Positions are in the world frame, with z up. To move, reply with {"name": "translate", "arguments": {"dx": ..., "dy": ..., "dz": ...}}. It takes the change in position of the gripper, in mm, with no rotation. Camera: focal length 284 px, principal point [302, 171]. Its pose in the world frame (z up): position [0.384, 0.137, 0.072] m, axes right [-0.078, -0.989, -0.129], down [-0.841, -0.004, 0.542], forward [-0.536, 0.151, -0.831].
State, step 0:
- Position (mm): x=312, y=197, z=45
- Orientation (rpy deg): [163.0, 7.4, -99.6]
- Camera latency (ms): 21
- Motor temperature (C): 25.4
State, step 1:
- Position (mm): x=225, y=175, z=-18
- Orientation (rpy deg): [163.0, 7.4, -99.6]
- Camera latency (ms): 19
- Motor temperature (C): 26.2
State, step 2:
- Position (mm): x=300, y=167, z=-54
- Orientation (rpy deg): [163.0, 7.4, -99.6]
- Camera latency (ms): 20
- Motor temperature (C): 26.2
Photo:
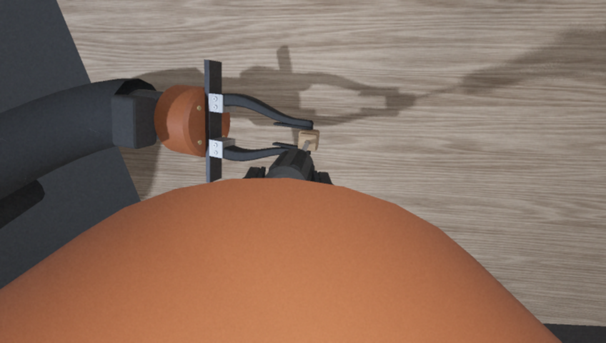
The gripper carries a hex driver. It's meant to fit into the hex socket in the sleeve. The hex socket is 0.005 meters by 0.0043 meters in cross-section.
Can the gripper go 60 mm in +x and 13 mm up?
{"name": "translate", "arguments": {"dx": 60, "dy": 0, "dz": 13}}
